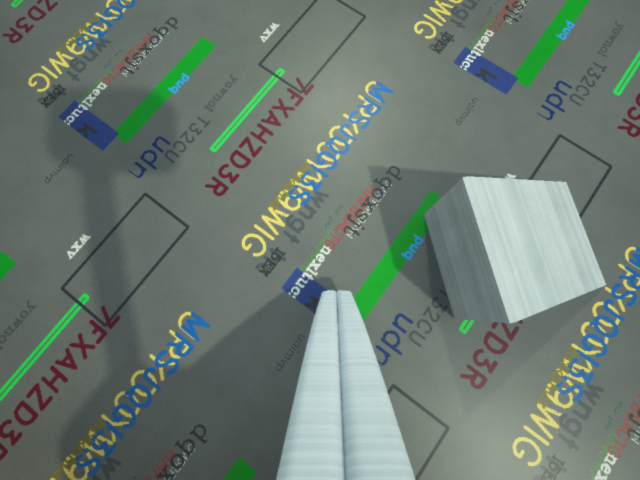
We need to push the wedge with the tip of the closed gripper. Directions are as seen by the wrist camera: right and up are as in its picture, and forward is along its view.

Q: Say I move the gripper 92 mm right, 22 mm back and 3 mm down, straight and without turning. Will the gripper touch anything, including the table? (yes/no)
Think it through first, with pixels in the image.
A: Path of the gripper's tip: (336, 297) to (571, 315)
Height above the table: 9 mm to 29 mm
After 49 mm, a finger hits the wedge at (485, 321).
Answer: yes

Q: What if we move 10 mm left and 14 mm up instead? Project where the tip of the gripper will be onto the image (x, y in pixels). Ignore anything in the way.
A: (315, 266)

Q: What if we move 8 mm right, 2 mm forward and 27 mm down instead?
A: (352, 355)

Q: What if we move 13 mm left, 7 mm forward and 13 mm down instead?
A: (307, 322)

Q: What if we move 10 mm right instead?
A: (358, 297)
